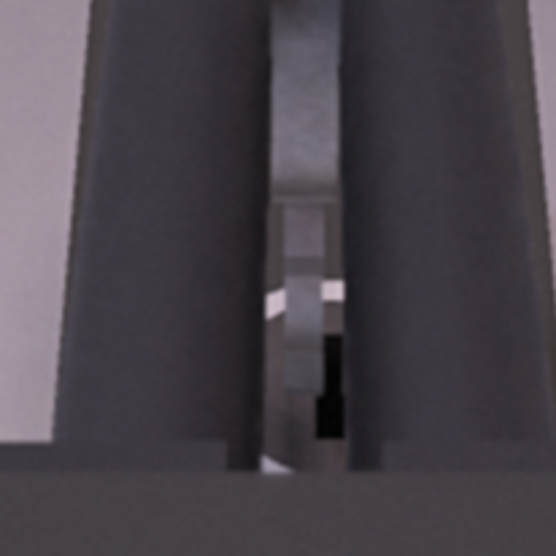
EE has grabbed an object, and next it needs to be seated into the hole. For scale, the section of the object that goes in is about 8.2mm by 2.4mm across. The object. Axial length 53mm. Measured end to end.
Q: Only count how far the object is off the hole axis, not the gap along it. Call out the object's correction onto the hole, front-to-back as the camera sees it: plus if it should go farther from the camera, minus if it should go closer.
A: +2.6 mm

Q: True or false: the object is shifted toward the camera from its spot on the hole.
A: True
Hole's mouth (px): [333, 386]
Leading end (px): [303, 379]
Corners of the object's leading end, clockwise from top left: [285, 364], [321, 364], [321, 395], [285, 395]
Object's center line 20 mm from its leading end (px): [304, 180]
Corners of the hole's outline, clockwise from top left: [313, 334], [352, 334], [353, 440], [314, 440]
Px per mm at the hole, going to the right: 14.8
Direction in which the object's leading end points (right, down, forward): [0.00, 0.78, 0.63]
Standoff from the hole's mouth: 4.4 mm
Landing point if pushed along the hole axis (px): [303, 419]
